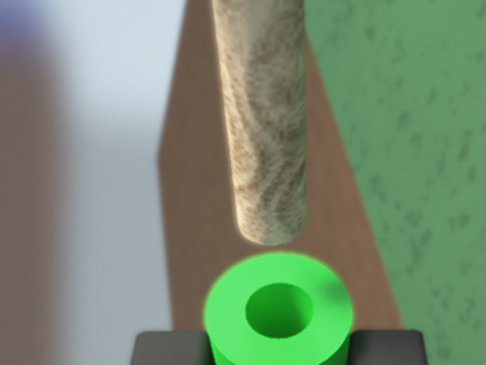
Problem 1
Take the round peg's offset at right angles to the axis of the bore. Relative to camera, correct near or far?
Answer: Near

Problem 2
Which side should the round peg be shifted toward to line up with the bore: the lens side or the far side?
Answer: the lens side

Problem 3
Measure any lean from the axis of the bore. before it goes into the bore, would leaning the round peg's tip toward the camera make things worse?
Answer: yes
